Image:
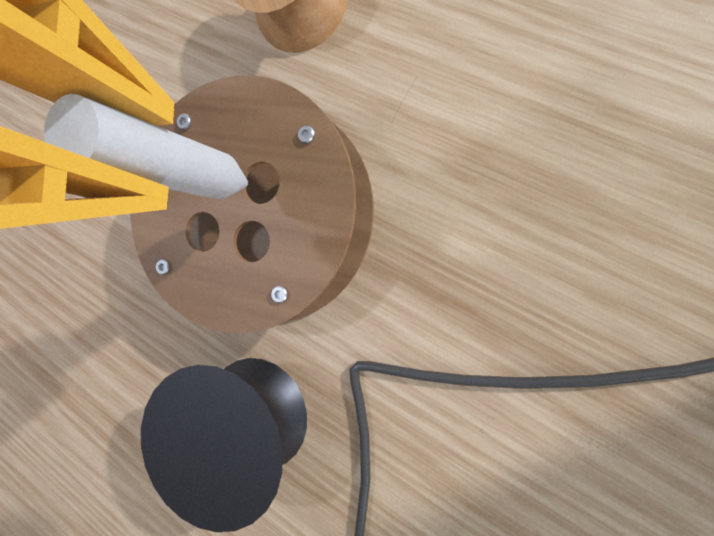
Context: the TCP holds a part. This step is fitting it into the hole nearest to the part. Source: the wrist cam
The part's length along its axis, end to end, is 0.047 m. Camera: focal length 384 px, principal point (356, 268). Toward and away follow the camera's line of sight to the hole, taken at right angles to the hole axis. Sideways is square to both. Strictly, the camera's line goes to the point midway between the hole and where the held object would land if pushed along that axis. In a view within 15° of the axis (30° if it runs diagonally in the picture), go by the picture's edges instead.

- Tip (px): (243, 183)
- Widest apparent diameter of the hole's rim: 42 px
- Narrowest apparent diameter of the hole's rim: 37 px
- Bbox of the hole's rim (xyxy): [242, 161, 279, 203]
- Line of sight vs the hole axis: 32°
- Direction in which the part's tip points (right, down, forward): [0.29, -0.04, 0.96]
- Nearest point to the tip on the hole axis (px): (241, 175)
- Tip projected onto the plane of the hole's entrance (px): (262, 189)
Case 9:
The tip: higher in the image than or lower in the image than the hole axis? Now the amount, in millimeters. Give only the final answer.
Lower, 1.7 mm
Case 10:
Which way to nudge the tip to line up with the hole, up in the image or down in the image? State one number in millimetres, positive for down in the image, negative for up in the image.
-1.7
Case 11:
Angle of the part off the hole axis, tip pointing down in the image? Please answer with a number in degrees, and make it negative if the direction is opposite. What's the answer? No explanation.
-2
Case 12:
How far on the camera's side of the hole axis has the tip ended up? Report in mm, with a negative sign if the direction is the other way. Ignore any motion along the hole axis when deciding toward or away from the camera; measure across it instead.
1.3
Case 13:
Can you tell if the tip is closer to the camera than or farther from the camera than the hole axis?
Closer
